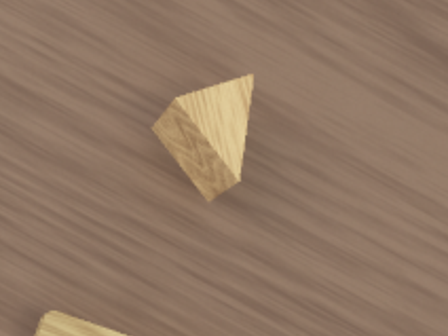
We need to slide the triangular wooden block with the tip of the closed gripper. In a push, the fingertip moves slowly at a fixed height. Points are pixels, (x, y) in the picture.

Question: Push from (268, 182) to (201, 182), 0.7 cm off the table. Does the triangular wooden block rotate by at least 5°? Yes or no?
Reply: Yes
